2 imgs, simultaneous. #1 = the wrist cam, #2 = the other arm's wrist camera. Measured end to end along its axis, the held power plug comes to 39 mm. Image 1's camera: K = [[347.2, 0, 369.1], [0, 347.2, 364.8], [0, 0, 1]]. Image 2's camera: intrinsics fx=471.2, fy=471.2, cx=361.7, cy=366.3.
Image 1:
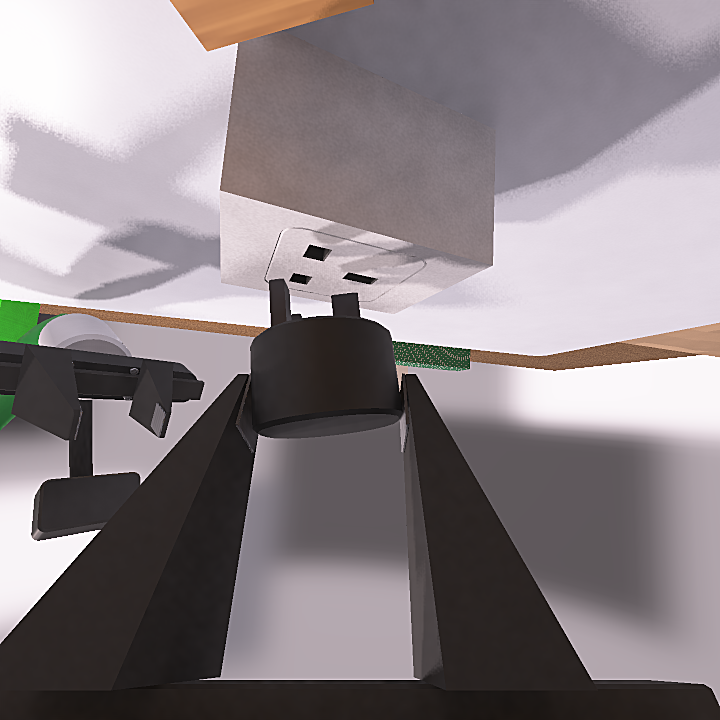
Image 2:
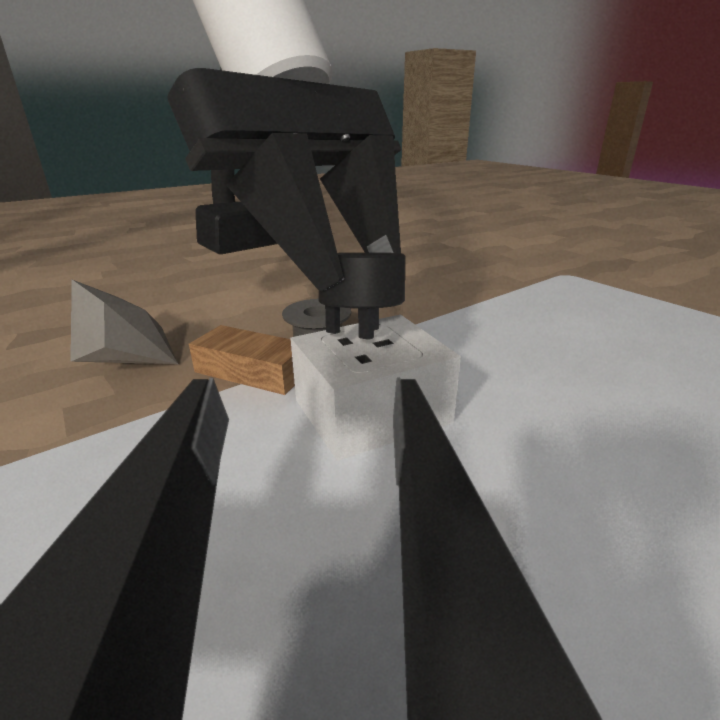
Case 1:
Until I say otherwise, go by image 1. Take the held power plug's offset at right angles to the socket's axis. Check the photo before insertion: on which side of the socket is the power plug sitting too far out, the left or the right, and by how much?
The left, 4.8 mm
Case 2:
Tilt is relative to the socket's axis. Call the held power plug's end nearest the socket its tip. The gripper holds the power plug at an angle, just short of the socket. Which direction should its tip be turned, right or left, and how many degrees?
Right, 9 degrees
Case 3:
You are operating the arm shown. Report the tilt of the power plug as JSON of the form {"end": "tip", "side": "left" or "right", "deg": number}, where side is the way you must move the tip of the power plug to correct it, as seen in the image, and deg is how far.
{"end": "tip", "side": "right", "deg": 9}
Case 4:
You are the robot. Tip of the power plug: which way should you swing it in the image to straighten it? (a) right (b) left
a
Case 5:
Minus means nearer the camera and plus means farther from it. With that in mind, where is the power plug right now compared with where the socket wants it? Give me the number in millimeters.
-1.3 mm
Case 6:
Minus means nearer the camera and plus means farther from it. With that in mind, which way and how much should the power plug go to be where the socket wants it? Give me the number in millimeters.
+1.3 mm
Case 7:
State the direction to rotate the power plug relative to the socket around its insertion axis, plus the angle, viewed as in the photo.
clockwise, 23°
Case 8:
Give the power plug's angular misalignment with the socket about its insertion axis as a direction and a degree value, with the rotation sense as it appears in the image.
anticlockwise 23 deg
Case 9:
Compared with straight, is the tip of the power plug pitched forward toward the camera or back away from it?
The tip is pitched back away from the camera.
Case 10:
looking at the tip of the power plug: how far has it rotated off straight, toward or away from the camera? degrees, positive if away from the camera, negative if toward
+11°
